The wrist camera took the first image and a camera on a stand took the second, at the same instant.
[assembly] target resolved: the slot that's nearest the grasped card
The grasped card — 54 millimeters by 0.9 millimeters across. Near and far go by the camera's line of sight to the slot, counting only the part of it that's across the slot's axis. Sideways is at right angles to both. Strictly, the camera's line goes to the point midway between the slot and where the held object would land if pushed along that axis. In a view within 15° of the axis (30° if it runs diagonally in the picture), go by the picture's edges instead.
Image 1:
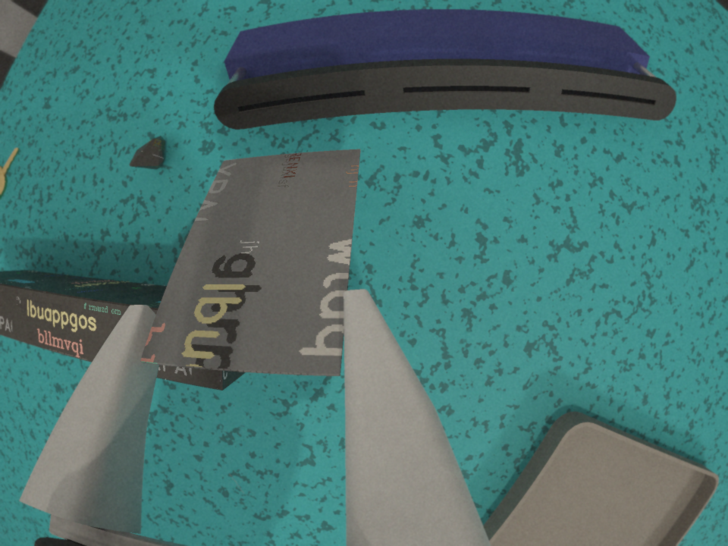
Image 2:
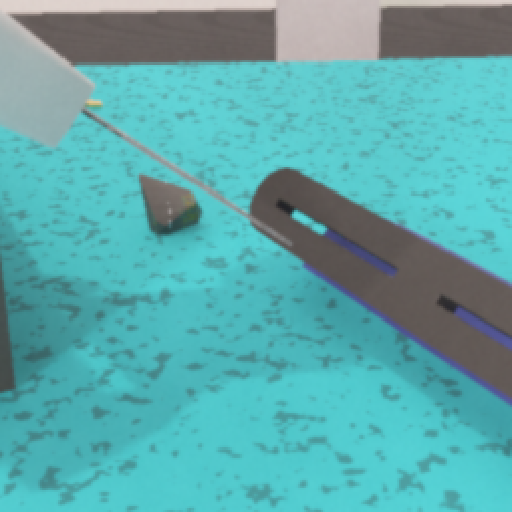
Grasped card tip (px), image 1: [289, 154]
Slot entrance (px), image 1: [299, 100]
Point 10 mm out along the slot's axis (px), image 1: [296, 111]
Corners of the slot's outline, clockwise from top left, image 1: [237, 107], [364, 90], [364, 95], [239, 112]
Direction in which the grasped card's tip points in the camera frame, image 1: [0.05, -0.79, 0.61]
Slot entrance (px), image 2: [331, 234]
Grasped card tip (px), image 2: [238, 209]
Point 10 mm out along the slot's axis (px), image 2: [308, 219]
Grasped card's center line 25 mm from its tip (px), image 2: [166, 163]
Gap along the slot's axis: 30.4 mm
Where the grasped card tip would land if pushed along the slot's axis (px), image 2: [312, 256]
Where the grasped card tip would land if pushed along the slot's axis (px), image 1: [299, 115]

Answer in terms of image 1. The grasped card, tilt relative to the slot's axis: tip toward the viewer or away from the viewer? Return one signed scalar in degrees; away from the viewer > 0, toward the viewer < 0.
-1

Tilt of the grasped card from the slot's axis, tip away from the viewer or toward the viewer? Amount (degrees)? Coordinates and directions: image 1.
Toward, 1 deg

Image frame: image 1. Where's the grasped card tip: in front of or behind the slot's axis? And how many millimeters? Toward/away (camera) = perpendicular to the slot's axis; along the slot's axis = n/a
Behind, 7.6 mm

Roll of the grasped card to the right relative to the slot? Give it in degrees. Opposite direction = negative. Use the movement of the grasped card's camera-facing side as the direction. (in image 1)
0

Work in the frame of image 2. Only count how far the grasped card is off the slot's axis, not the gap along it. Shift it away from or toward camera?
Toward
